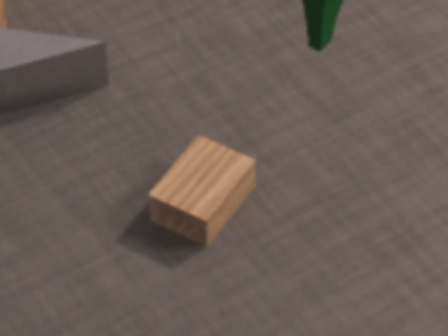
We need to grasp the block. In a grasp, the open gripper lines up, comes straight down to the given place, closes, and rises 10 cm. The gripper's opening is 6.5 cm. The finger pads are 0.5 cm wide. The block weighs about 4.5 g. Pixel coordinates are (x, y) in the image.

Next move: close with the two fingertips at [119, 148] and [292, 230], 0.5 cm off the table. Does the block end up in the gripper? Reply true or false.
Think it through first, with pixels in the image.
Way in: clear.
The fingers overlap it by 0.7 cm from their tips.
Width at the pads: 2.0 cm
Once gripped, the pads press on it head-on.
Weight: about 4.5 g
Center of mass: [202, 190], 0.2 cm horizontally from the middle of where it's gripped
The pads can hold that.
Answer: true
